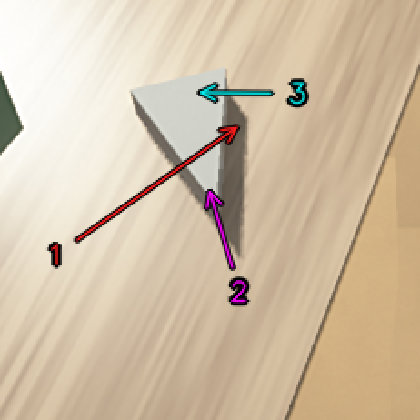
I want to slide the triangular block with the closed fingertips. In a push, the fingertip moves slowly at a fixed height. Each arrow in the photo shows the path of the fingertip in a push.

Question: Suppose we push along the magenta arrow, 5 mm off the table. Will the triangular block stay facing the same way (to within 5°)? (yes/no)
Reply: yes
